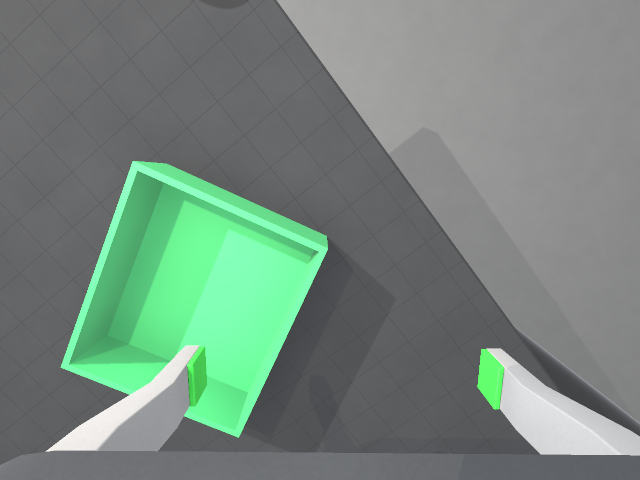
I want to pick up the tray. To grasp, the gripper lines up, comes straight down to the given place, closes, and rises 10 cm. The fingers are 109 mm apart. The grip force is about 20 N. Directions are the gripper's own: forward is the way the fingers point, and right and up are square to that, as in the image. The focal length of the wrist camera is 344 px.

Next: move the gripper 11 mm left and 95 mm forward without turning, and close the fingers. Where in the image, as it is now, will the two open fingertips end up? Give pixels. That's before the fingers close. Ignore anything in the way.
[235, 288] and [397, 289]

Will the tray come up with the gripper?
Yes.

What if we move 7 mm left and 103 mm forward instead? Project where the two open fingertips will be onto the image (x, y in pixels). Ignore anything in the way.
[244, 285] and [401, 286]

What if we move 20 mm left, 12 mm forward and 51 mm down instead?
[177, 451] and [413, 453]

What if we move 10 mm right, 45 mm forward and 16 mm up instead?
[253, 290] and [462, 292]

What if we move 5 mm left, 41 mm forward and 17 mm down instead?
[223, 351] and [430, 353]
